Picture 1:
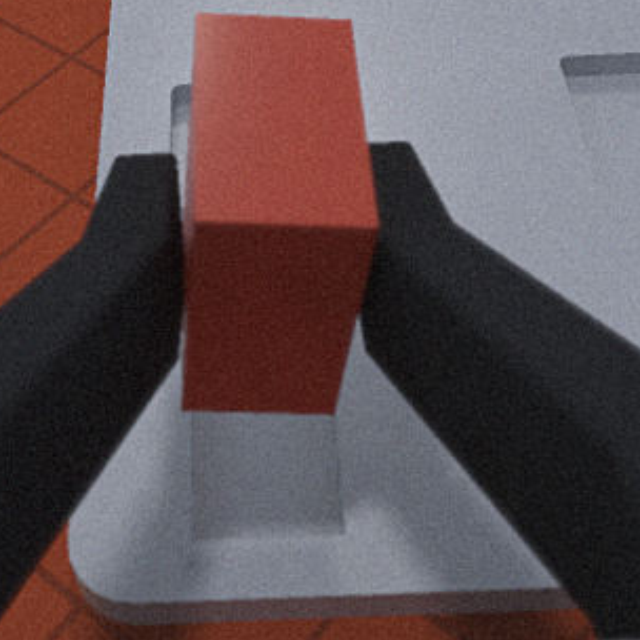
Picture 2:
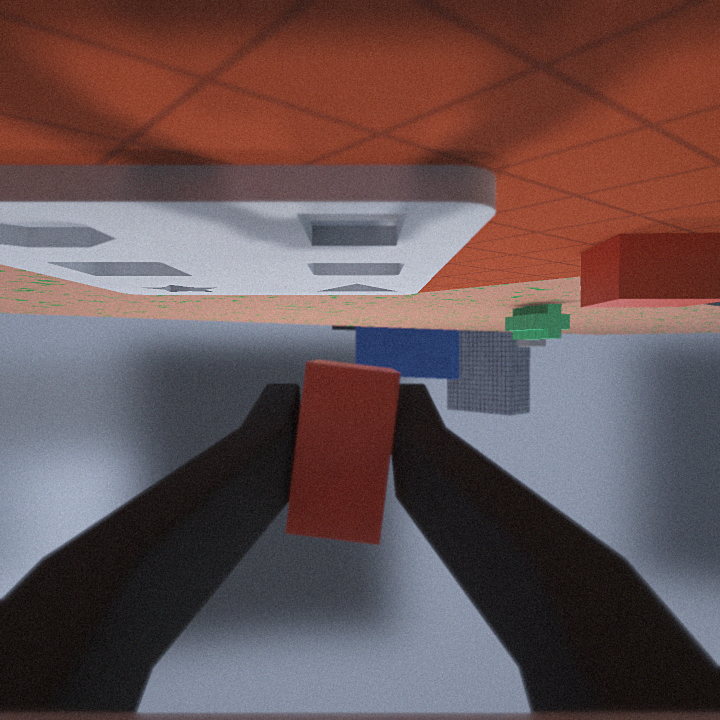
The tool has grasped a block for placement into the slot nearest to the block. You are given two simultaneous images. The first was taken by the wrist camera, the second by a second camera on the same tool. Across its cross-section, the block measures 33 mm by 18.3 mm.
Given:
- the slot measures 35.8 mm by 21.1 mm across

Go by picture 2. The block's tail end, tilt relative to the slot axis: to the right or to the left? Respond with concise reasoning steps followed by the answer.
Leading end at (354, 365)
30 mm back along its center line: (337, 500)
If it were straight, that would be at (354, 501)
The difference has a component of 16.6 px to the left
At about 4.53 px/mm, that's 16.6 / 4.53 = 3.7 mm
Its tail end leans asin(3.7 / 30) = 7° that way, so its leading end points to the right
=> left
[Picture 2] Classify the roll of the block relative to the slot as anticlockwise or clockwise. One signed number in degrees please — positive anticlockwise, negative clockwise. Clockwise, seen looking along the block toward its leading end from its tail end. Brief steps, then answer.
Across its leading end, its midline runs from (313, 360) to (395, 370)
Matched to the slot, that would run from (313, 360) to (395, 370)
So it's rolled about 0°
=> 0
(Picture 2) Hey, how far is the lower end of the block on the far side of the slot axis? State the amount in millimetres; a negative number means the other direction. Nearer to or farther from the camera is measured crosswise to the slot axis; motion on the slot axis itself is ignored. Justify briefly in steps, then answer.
Picture 2: leading end at (354, 365), slot at (353, 232)
Picture 1: leading end at (253, 304), slot at (263, 426)
Let g be the gap along the axis, d the offset away from picture 2's camera, and s the offset to the right in picture 2
s ≈ 0.3 mm
In picture 2 it looks 28.7 mm out along the axis: 0.98 g + 0.19 d = 28.7
In picture 1 it looks 15.4 mm out along the axis: 0.55 g + 0.83 d + 0.03 s = 15.4
Solving: g = 29.5 mm, d = -1.0 mm
=> -1.0
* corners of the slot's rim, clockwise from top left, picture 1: (192, 332), (327, 326), (345, 534), (190, 540)
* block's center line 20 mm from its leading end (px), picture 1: (268, 196)
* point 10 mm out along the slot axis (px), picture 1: (261, 386)
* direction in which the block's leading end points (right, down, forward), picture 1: [-0.07, 0.67, 0.73]
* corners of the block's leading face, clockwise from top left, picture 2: (306, 361), (318, 359), (392, 368), (400, 373)
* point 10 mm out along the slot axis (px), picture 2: (353, 277)
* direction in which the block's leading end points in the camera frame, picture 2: [0.12, -0.99, -0.01]
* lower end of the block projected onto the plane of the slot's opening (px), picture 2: (354, 231)
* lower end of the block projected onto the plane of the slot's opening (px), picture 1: (261, 432)
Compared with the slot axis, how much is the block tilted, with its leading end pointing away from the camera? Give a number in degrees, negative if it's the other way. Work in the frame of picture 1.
0
